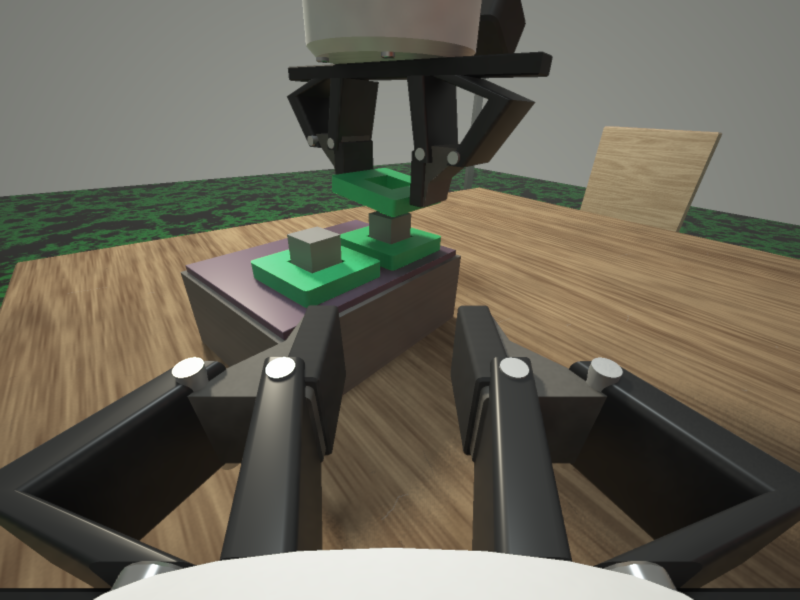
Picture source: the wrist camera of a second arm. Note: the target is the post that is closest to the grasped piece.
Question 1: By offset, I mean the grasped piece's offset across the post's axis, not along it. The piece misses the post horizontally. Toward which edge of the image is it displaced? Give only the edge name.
left
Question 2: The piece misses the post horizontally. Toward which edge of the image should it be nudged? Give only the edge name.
right
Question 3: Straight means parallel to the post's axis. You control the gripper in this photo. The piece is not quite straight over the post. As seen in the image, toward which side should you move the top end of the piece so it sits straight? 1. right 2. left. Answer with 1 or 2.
2
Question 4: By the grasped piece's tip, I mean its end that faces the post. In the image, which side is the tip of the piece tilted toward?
Left
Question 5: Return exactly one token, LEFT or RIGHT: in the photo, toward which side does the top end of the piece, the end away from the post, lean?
RIGHT
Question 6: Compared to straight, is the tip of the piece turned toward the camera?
No
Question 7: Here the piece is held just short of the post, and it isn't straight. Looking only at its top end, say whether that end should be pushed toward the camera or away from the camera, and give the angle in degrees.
Away from the camera, 4°
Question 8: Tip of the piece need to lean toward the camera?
Yes
